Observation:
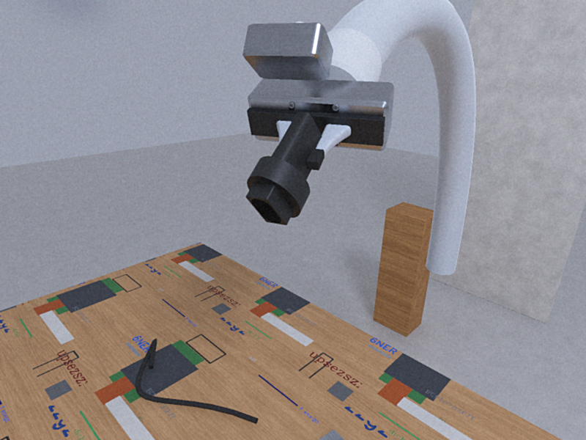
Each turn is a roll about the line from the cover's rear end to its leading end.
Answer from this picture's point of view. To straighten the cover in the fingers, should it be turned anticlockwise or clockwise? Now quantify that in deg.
clockwise, 16°
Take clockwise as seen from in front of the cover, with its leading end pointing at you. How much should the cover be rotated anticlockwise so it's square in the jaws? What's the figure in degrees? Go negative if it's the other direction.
-16
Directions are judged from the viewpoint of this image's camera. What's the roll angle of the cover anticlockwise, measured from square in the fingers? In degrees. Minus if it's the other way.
16
